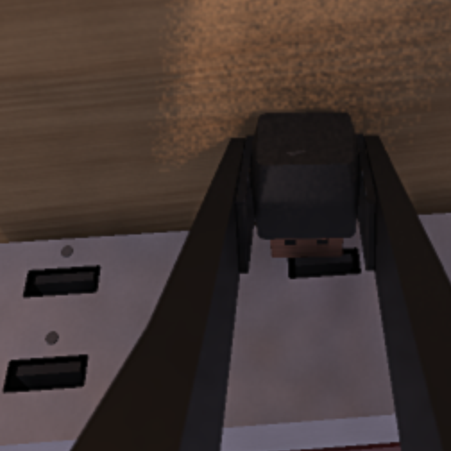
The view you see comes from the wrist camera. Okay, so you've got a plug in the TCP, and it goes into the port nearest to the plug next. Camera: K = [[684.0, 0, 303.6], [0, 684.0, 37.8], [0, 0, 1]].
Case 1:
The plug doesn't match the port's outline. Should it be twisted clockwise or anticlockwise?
anticlockwise
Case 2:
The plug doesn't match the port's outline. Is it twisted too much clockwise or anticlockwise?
clockwise
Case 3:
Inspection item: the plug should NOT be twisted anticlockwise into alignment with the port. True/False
False
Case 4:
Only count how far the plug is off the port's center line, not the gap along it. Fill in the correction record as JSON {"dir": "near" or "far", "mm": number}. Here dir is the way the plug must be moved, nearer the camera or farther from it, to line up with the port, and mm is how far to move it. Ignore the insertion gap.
{"dir": "near", "mm": 3}
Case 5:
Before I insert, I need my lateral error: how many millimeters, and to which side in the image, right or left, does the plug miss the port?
3 mm, left
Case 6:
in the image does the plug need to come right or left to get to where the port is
right
